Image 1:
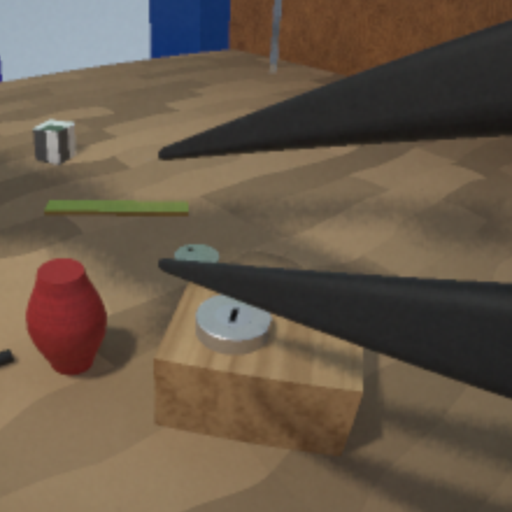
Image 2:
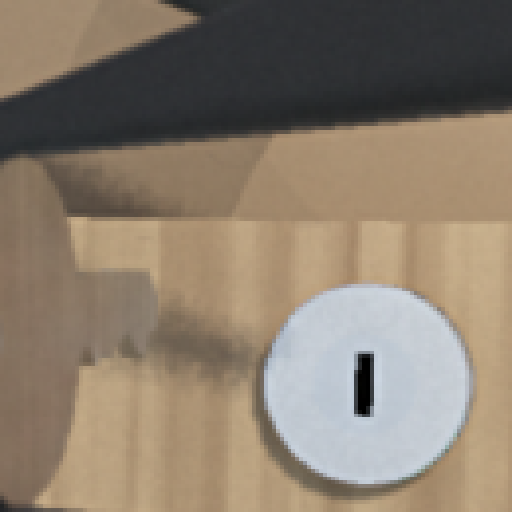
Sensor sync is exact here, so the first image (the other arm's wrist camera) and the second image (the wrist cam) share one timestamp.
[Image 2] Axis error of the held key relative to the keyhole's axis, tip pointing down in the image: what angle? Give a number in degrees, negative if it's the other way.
-3

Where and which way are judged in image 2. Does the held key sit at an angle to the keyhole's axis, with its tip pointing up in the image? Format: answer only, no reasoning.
Yes

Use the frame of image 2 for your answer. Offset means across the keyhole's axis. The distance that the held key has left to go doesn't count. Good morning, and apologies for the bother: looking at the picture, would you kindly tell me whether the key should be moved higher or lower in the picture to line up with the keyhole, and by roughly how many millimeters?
Lower, by 9 mm

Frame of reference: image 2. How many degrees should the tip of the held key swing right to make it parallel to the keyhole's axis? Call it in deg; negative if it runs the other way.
-1

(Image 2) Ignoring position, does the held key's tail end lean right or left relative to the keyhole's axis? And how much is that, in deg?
1 degree left
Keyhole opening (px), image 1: [233, 315]
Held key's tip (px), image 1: [272, 72]
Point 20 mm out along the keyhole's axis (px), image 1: [237, 269]
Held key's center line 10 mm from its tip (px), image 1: [275, 37]
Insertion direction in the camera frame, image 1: [0.00, 0.90, 0.44]
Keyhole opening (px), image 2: [364, 384]
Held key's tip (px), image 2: [148, 312]
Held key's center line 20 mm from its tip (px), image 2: [80, 321]
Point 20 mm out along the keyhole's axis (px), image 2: [341, 388]
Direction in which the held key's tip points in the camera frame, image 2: [0.37, -0.05, 0.93]
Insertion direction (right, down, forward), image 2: [0.35, 0.00, 0.94]
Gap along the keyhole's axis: 90 mm
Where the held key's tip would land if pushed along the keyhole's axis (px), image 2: [313, 318]
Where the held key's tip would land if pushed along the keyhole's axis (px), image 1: [249, 333]
